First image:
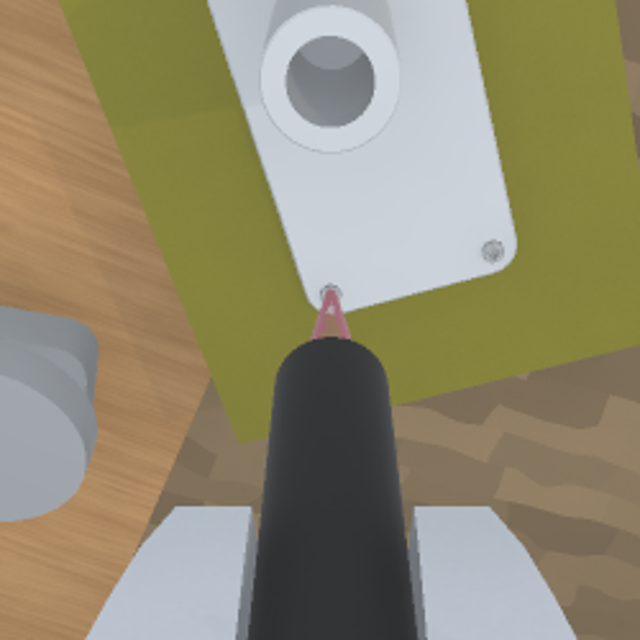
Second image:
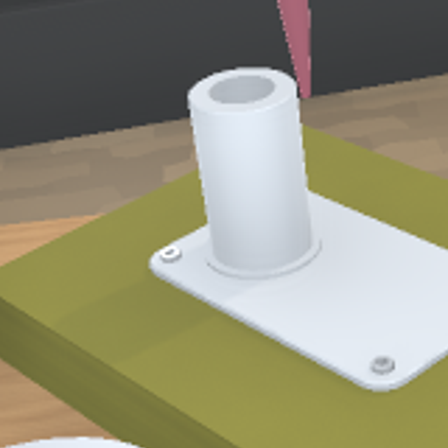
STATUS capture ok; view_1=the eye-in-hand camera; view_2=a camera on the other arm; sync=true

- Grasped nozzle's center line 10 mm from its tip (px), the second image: [299, 46]
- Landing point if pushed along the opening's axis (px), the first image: [331, 269]
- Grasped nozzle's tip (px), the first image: [330, 293]
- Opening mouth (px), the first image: [330, 82]
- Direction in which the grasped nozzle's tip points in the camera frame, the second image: [0.11, 0.87, 0.49]
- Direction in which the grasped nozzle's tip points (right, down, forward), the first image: [-0.01, -0.47, 0.88]
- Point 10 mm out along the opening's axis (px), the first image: [329, 100]
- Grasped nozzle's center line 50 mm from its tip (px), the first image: [331, 426]
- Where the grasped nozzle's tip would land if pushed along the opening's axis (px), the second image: [311, 144]
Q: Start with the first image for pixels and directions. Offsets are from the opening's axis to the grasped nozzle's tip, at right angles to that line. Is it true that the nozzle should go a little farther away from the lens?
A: No
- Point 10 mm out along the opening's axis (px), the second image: [235, 45]
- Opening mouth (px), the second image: [241, 89]
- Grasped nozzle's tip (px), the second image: [306, 96]
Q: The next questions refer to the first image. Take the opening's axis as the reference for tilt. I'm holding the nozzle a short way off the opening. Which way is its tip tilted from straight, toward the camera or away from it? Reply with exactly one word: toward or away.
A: away
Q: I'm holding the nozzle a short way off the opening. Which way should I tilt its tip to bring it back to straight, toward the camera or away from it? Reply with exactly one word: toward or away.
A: toward
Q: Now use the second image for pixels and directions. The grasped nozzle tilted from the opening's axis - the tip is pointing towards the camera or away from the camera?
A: Towards
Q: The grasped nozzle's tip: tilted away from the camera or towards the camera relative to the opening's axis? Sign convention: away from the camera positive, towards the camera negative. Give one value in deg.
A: -5
